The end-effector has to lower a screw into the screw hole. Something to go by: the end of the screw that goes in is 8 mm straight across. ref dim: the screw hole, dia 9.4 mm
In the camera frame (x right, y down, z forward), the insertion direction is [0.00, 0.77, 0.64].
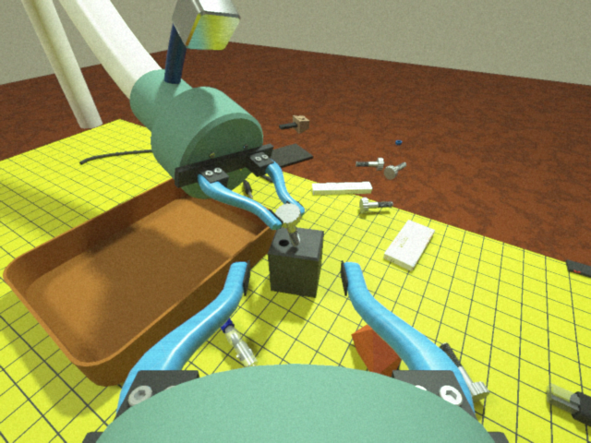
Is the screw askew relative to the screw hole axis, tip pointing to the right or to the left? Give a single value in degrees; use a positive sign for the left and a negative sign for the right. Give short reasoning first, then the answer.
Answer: Tip at (295, 242)
30 mm back along its center line: (289, 220)
If it were straight, that would be at (295, 214)
The difference has a component of 6.5 px to the left
At about 1.29 px/mm, that's 6.5 / 1.29 = 5.0 mm
Its tail end leans asin(5.0 / 30) = 10° that way, so its tip points to the right
=> -10
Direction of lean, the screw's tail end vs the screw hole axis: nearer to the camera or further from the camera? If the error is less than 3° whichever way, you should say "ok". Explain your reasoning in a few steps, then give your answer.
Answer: Tip at (295, 242)
30 mm back along its center line: (289, 220)
If it were straight, that would be at (295, 214)
The difference has a component of 4.5 px nearer to the camera
At about 0.81 px/mm, that's 4.5 / 0.81 = 5.6 mm
Its tail end leans asin(5.6 / 30) = 11° that way, so its tip points further from the camera
=> nearer
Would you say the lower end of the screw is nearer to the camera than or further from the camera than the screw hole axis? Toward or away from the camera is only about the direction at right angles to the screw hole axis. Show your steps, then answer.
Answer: Tip at (295, 242), screw hole at (283, 242)
Gap along the axis ≈ 5.0 mm
Pushed straight in, it lands at (295, 246)
Its miss has a component of 4.0 px nearer to the camera
Scale that way ≈ 0.81 px/mm
Offset = 4.0 / 0.81 = 4.9 mm
=> nearer
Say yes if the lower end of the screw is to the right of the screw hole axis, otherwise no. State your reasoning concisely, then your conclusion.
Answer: Tip at (295, 242), screw hole at (283, 242)
Gap along the axis ≈ 5.0 mm
Pushed straight in, it lands at (295, 246)
Its miss has a component of 11.7 px to the right
Scale that way ≈ 1.16 px/mm
Offset = 11.7 / 1.16 = 10.1 mm
=> yes
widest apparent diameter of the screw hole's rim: 11 px
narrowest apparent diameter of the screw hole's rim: 7 px
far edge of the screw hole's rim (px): (283, 239)
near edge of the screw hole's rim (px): (283, 246)
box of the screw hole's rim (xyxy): [278, 239, 289, 246]
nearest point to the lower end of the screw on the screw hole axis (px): (283, 238)
